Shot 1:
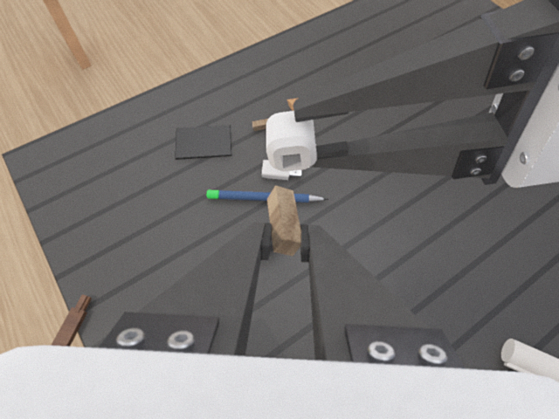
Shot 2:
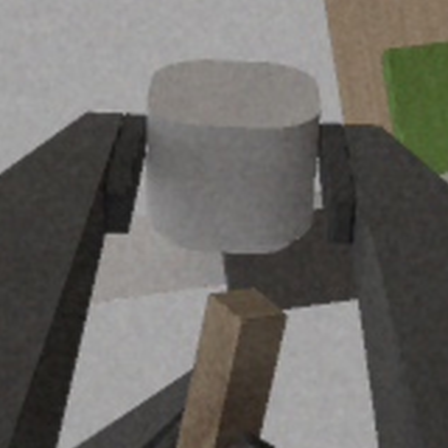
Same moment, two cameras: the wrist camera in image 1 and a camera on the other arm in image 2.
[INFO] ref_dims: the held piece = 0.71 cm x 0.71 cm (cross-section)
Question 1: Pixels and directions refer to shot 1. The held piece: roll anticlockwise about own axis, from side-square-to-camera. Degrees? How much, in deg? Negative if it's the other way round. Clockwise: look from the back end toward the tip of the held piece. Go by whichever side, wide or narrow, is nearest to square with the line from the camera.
-32
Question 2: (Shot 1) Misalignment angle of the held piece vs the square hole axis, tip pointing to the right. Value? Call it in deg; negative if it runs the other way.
-5
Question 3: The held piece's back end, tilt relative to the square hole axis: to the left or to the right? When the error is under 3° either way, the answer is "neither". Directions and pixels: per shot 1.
Right
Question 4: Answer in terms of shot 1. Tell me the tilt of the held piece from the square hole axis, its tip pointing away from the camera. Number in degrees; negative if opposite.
+9
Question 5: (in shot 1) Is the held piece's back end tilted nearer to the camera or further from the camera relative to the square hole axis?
Nearer
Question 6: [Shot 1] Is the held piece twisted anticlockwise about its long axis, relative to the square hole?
No
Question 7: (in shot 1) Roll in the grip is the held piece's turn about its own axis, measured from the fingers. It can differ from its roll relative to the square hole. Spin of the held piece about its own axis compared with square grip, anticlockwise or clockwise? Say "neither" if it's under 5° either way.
Clockwise
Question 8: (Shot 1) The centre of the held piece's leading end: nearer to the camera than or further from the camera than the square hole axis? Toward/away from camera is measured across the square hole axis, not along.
Further
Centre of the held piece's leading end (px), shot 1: (280,194)
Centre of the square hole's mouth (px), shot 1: (291,161)
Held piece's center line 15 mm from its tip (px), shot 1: (284,224)
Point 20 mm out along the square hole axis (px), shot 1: (293,203)
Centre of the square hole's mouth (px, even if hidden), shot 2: (238,220)
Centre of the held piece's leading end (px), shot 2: (248,303)
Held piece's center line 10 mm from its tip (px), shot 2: (232,375)
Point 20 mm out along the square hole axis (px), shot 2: (231,368)
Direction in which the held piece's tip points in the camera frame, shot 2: [0.19, -0.94, -0.27]
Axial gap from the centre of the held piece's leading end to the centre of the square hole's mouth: 13.9 mm
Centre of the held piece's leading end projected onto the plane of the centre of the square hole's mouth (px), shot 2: (253,201)
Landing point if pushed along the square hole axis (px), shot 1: (279,165)
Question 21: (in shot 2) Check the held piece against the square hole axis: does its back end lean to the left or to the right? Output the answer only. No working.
Left
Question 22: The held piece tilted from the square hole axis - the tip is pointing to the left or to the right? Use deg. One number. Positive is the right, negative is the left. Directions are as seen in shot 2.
+9
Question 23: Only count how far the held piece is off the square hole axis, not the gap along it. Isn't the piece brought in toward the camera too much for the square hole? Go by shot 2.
No
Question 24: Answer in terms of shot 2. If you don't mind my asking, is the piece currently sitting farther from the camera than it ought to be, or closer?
farther
